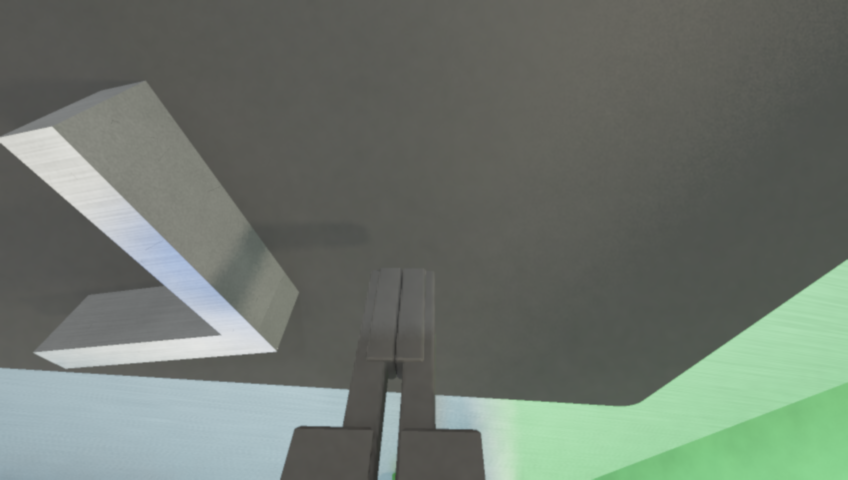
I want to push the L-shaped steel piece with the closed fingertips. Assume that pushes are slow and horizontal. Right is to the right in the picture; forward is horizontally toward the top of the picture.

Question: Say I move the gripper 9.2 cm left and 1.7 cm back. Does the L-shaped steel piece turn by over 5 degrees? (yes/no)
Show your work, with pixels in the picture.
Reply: The push goes from (403, 279) to (189, 301).
In the picture, it goes mostly left.
The center of mass is at (179, 287). Projected to the push's height, it's at (166, 305).
The push's line passes through the center of mass.
Pushing left, through the center of mass, slides it with almost no turn.
Answer: no
